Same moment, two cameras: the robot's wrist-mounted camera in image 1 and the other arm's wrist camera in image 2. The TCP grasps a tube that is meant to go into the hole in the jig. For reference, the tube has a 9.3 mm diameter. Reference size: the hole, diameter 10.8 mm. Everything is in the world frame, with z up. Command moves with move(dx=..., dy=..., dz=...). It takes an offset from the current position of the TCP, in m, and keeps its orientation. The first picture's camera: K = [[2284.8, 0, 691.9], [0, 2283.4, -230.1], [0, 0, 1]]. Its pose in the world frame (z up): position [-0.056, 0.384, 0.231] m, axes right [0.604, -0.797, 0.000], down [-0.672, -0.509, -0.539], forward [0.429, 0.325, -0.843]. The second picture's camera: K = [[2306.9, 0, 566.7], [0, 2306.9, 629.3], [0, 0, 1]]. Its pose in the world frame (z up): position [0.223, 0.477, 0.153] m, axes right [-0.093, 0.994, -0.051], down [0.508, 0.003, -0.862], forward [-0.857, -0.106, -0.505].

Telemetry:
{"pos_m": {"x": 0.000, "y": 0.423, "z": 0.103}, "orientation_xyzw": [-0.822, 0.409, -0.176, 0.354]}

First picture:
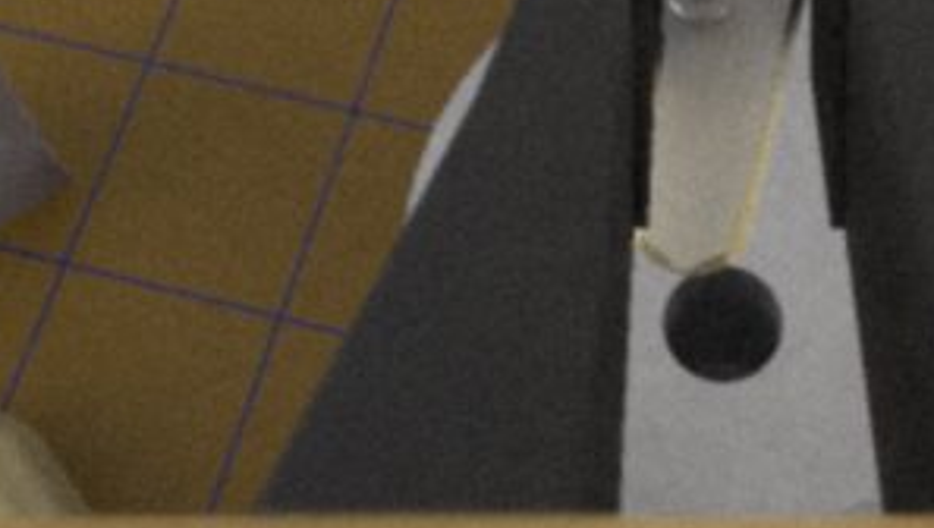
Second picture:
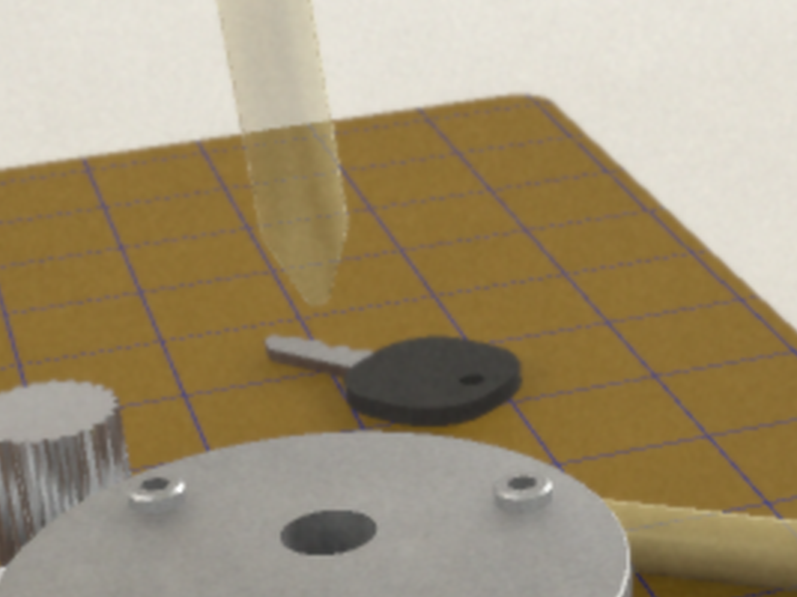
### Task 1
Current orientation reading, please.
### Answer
[-0.822, 0.409, -0.176, 0.354]
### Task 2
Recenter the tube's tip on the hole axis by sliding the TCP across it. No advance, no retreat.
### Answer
move(dx=0.005, dy=-0.001, dz=0.000)
